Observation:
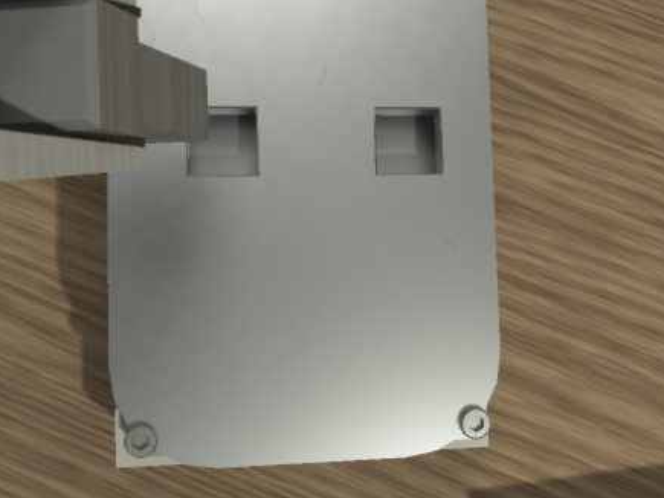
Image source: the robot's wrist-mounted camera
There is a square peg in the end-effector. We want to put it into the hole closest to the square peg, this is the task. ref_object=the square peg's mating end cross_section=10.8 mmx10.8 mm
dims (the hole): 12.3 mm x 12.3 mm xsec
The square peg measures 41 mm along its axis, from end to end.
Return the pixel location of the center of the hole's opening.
(222, 141)

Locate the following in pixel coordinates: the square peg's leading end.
(175, 107)

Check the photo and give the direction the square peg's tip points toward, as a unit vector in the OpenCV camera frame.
[0.15, 0.00, 0.99]

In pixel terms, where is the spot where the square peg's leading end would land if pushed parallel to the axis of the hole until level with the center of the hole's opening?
(186, 141)

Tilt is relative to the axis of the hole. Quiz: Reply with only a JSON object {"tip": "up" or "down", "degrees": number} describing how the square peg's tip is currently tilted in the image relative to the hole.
{"tip": "up", "degrees": 6}

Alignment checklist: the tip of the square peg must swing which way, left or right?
left

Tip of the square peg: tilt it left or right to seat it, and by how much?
Left by 19°

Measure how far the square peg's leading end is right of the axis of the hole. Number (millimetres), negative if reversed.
-6

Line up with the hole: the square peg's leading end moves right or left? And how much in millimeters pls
6 mm right
